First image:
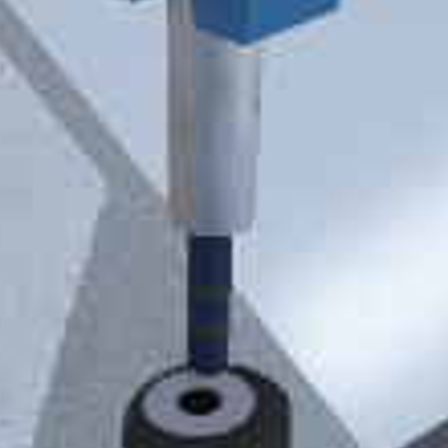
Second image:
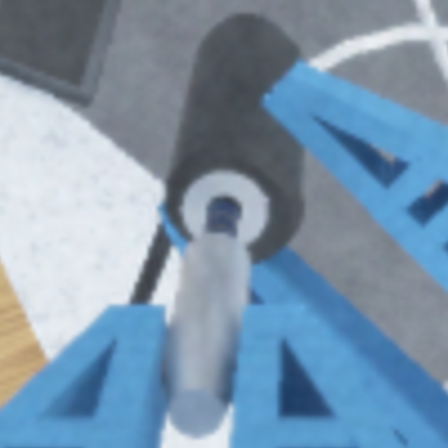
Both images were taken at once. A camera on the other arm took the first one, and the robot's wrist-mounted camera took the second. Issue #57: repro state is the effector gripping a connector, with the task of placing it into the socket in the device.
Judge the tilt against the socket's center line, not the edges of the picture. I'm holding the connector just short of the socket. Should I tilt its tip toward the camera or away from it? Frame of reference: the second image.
Toward the camera.
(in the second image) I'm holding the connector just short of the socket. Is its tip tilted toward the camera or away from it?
Away from the camera.
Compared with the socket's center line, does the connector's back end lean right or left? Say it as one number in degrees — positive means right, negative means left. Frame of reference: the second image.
0
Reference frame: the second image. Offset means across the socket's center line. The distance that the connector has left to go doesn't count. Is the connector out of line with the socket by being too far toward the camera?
Yes
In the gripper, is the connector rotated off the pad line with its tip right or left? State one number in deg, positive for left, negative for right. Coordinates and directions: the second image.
1
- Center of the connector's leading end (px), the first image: [207, 369]
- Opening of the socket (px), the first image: [199, 401]
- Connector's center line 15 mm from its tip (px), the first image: [211, 205]
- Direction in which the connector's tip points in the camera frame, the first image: [-0.08, 0.80, 0.59]
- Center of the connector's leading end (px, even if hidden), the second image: [222, 213]
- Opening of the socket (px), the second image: [224, 210]
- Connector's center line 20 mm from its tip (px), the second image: [212, 289]
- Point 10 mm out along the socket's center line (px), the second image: [219, 252]
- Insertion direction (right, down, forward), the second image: [0.00, -0.41, 0.91]
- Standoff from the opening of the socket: 2.9 mm
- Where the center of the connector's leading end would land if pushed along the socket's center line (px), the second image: [224, 202]
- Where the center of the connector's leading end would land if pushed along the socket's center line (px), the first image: [209, 396]
